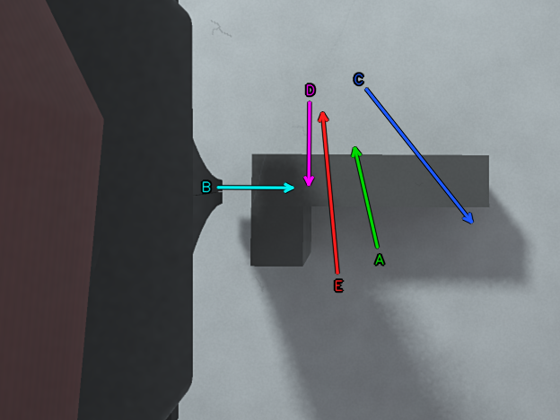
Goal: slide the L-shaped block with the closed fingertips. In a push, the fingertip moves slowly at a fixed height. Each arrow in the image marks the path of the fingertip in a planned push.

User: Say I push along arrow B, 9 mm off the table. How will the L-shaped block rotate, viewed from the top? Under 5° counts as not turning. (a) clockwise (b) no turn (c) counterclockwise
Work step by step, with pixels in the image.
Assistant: The push goes from (218, 187) to (292, 187).
In the image, it goes mostly right.
The center of mass is at (351, 190).
The push's line passes through the center of mass.
Pushing right, through the center of mass, slides it with almost no turn.
Answer: b
